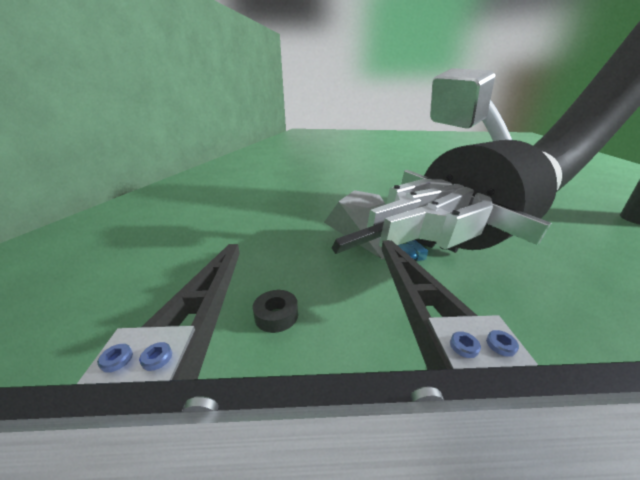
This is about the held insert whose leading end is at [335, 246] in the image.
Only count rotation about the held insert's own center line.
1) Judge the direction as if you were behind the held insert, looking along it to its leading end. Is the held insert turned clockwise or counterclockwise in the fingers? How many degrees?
counterclockwise, 22°

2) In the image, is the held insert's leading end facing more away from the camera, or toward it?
toward
